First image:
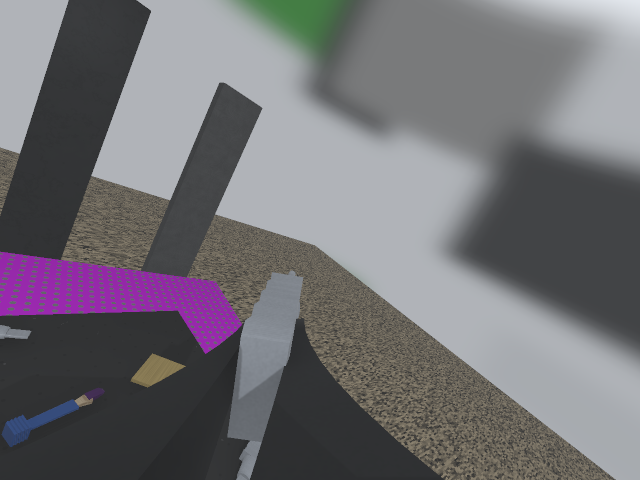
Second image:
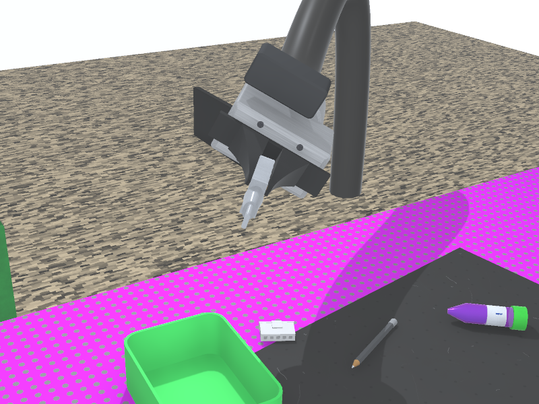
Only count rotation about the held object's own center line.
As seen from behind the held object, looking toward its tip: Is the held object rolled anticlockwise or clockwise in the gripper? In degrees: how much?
clockwise, 10 deg

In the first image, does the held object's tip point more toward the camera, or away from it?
away

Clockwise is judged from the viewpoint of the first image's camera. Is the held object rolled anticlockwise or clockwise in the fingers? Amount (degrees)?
clockwise, 10 deg

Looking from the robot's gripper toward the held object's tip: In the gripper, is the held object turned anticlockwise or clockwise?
clockwise

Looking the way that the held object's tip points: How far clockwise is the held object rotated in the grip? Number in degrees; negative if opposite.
10
